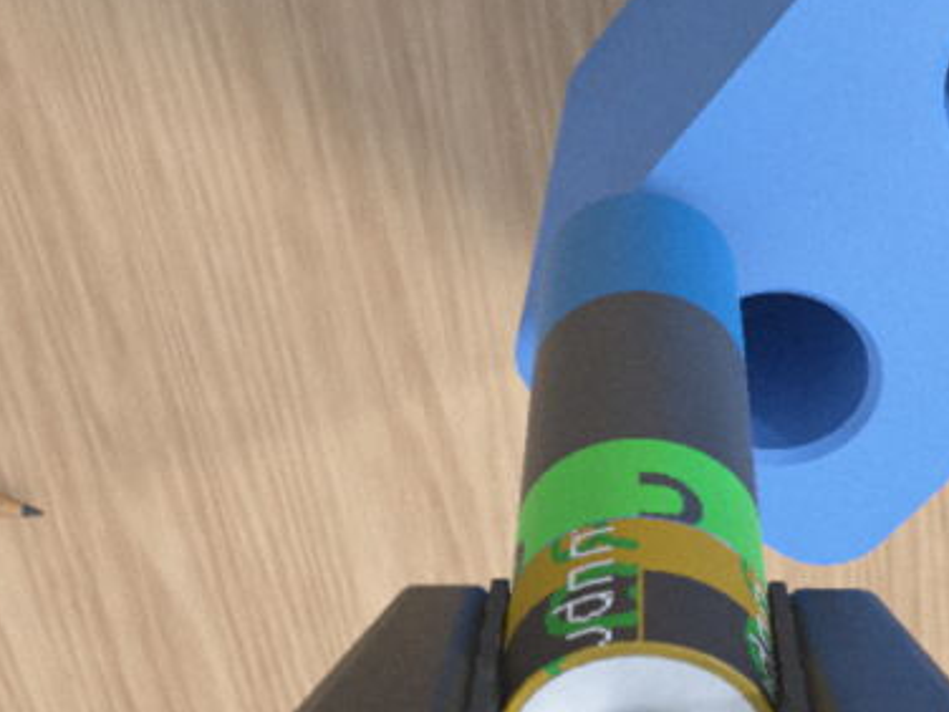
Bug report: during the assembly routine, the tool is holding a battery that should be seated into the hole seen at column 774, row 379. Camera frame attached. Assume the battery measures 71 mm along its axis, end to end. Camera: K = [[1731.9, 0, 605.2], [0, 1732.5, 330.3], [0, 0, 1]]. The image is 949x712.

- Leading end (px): (639, 277)
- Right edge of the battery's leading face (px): (736, 277)
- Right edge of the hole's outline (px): (870, 381)
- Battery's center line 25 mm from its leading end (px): (638, 408)
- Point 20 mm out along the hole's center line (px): (778, 486)
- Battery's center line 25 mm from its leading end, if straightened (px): (626, 408)
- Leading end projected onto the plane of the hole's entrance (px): (640, 267)
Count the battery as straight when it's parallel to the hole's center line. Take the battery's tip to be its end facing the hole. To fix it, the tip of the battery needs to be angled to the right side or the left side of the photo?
It needs to be angled to the right side.
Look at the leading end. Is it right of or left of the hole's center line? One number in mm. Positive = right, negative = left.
-15.2
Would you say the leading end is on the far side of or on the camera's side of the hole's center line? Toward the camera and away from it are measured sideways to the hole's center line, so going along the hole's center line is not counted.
Camera's side
